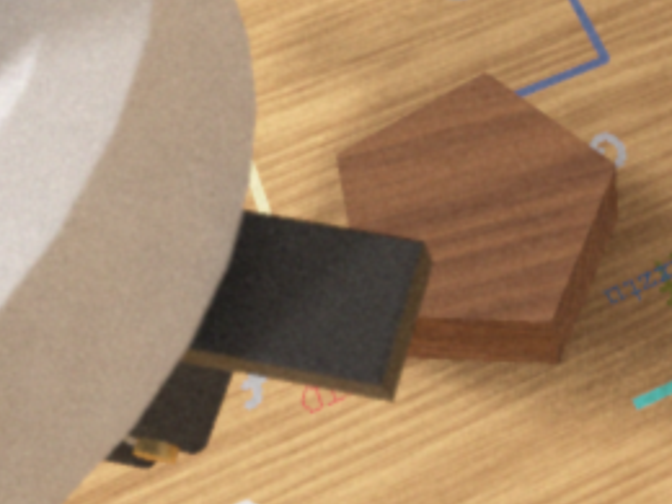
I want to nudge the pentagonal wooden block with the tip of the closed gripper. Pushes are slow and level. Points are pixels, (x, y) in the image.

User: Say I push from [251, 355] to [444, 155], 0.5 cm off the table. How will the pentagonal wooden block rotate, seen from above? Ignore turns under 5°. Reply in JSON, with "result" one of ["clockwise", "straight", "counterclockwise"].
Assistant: {"result": "clockwise"}
